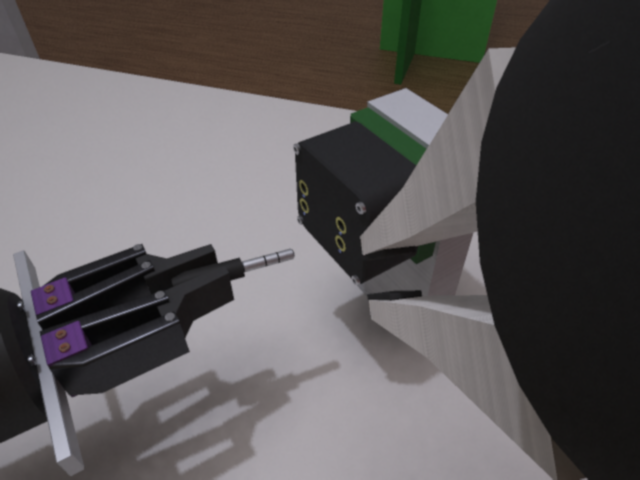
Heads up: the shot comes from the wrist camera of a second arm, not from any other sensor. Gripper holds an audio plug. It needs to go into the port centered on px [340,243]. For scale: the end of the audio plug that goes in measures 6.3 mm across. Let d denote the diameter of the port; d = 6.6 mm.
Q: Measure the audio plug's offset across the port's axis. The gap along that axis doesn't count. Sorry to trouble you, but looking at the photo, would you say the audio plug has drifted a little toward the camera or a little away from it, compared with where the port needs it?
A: away
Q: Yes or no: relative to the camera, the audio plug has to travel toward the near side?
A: Yes
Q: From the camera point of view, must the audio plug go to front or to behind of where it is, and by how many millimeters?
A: To front, 10.2 mm
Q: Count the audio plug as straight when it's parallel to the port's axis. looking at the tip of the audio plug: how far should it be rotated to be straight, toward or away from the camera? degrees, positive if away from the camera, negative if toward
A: +4.9°
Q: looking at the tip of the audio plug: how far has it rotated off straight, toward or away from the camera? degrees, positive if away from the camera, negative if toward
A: -4.9°
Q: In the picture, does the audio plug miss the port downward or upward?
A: It misses upward in the picture.
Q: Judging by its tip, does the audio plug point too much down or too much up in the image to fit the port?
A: down
